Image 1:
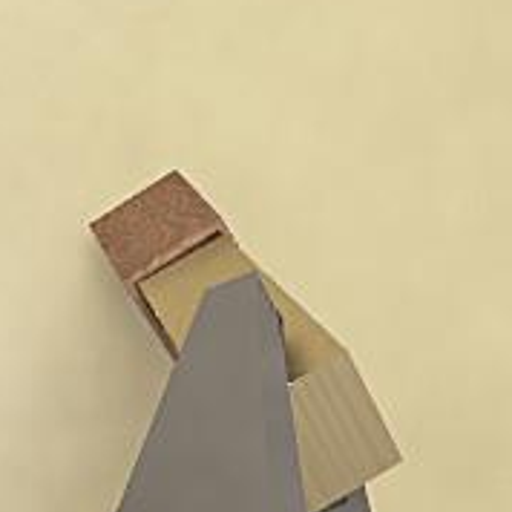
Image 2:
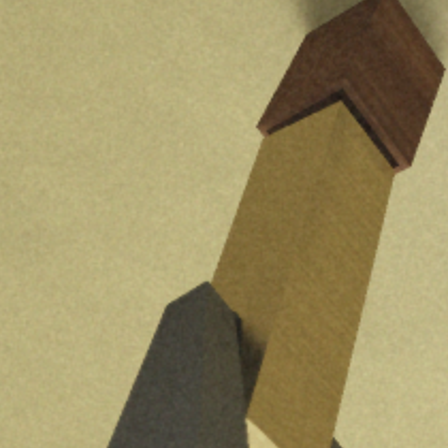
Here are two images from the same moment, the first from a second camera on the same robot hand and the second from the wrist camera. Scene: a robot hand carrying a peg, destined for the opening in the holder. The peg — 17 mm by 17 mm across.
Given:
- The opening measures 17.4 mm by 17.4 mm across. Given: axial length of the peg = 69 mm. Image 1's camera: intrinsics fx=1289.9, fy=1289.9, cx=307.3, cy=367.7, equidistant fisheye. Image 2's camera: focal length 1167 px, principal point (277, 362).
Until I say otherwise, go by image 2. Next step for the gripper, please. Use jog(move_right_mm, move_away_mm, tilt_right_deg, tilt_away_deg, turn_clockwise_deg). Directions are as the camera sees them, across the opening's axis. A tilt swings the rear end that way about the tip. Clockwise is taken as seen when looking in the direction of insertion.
jog(0.0, 0.0, -5, -3, -3)

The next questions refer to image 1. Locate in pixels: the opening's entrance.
(200, 295)

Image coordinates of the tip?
(204, 300)

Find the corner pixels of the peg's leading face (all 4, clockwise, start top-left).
(137, 283), (224, 234), (268, 316), (184, 365)

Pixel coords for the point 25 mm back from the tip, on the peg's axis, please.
(236, 341)

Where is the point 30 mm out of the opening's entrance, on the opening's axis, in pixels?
(249, 360)

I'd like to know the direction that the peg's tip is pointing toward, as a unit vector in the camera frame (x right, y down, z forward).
[-0.27, -0.30, 0.91]

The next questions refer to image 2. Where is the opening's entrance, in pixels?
(332, 147)

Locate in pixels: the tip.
(328, 155)

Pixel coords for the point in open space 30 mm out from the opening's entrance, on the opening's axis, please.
(286, 250)

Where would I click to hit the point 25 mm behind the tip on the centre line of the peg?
(300, 251)

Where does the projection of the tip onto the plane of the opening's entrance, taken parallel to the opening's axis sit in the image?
(332, 147)

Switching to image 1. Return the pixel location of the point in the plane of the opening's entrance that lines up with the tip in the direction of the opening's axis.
(200, 295)

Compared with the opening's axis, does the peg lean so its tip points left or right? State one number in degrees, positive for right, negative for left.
2.7
